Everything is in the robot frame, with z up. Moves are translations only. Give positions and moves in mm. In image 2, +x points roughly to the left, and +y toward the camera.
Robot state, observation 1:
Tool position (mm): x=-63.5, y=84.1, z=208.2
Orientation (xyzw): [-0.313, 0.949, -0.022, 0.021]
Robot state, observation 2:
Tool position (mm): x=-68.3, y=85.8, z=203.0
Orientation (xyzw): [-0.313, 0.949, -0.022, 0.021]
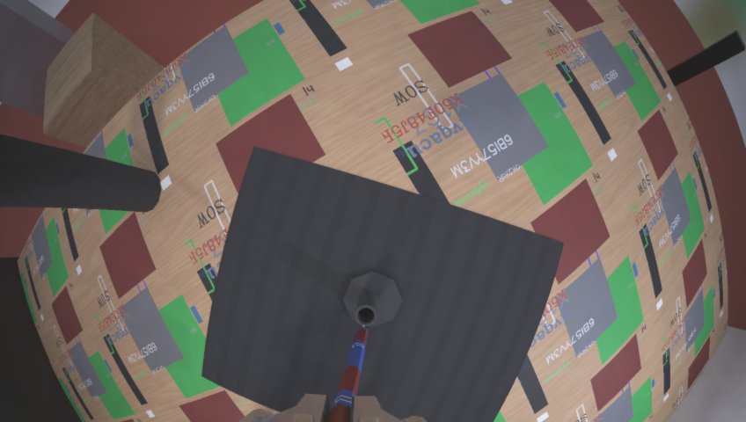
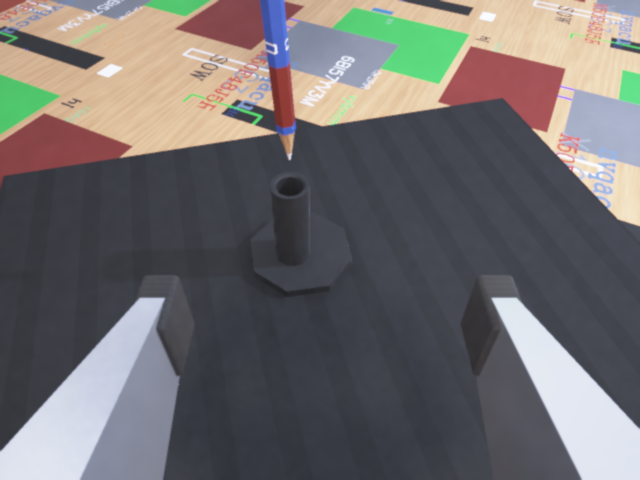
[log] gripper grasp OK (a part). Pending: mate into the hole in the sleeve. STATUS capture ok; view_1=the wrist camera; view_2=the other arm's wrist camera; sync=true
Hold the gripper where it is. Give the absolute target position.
x=-68.3, y=85.8, z=203.0
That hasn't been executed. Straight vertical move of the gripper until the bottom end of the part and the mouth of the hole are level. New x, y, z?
x=-68.3, y=85.8, z=184.2
